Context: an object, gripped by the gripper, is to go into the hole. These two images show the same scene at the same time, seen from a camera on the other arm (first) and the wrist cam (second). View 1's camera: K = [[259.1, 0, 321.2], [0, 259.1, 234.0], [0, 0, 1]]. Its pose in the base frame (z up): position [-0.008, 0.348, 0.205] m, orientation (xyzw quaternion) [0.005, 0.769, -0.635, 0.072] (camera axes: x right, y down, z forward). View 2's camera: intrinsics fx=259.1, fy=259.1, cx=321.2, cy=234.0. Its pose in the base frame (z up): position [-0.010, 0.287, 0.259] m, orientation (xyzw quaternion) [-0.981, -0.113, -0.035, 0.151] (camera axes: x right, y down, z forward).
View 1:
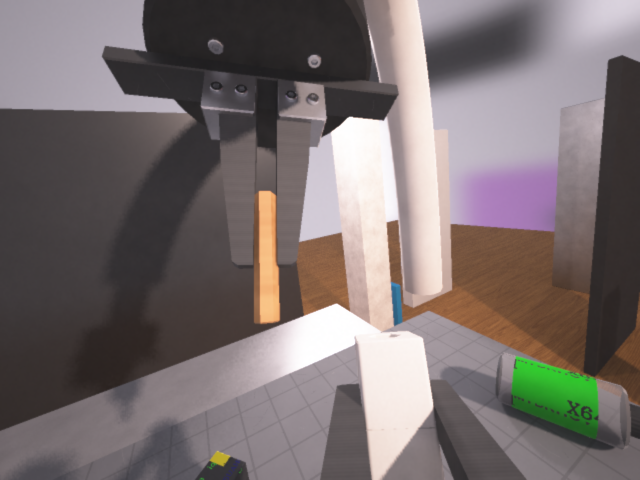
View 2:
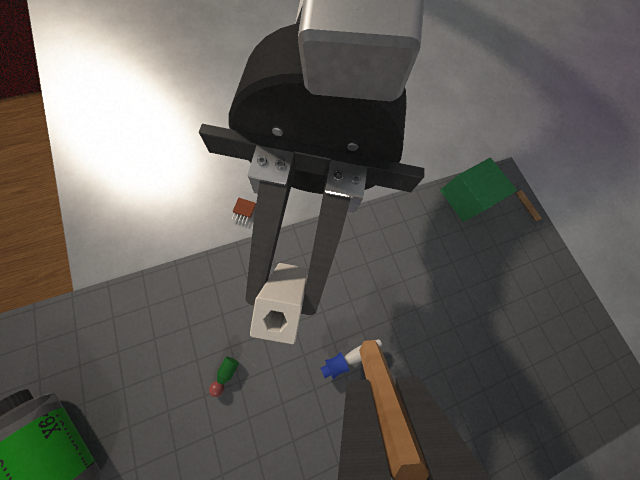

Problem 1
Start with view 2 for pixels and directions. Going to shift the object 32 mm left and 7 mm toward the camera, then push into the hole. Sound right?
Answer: No. Roll the object 16 degrees clockwise, as seen from its back end. Then make that move, and slide it straight in.
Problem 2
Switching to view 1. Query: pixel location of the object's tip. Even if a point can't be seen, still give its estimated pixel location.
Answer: [267, 322]
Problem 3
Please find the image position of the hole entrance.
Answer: [384, 335]
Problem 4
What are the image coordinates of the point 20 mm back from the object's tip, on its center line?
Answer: [265, 253]
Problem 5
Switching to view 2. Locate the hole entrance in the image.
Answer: [275, 321]
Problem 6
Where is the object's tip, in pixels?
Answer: [369, 348]
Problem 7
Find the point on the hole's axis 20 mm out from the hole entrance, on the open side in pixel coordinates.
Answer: [262, 356]
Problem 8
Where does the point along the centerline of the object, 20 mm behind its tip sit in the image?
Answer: [384, 394]
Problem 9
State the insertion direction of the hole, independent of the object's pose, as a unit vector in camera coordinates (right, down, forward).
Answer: [0.00, -0.14, 0.99]
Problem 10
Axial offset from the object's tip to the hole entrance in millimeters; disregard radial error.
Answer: 5 mm
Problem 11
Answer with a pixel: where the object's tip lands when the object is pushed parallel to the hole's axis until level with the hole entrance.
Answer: [366, 339]
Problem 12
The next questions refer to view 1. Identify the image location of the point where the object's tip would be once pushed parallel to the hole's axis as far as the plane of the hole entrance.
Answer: [267, 343]
